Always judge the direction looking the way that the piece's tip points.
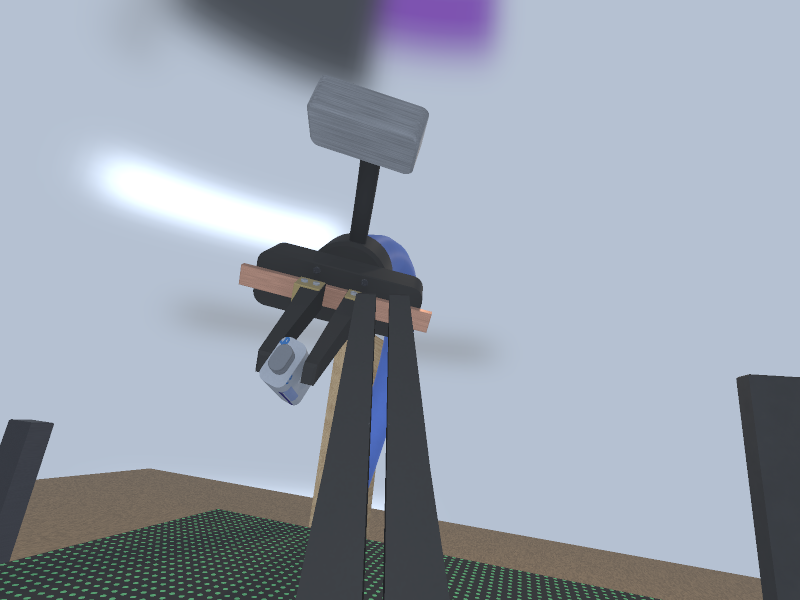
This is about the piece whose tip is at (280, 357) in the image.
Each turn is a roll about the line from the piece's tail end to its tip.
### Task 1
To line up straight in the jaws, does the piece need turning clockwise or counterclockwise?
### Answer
Clockwise

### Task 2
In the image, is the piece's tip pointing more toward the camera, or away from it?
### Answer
Toward
